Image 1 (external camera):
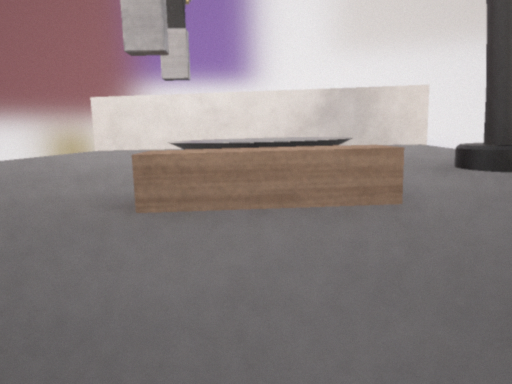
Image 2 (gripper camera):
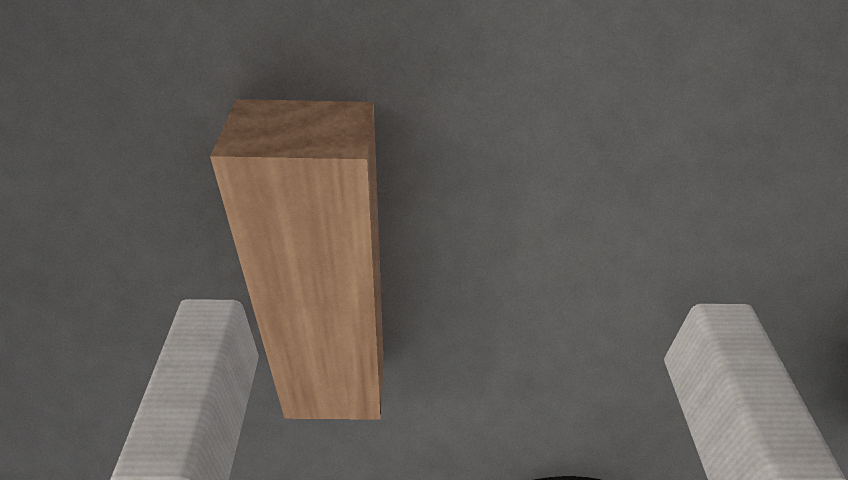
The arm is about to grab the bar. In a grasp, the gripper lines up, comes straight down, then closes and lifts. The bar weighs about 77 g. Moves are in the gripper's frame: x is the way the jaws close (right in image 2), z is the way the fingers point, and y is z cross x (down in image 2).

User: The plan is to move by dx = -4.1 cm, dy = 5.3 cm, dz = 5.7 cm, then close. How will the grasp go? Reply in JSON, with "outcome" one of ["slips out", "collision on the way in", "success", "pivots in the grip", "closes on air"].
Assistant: {"outcome": "success"}

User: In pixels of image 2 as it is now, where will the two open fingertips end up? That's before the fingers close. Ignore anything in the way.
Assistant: (194, 287) and (444, 289)

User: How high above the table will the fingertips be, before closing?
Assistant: 1.6 cm
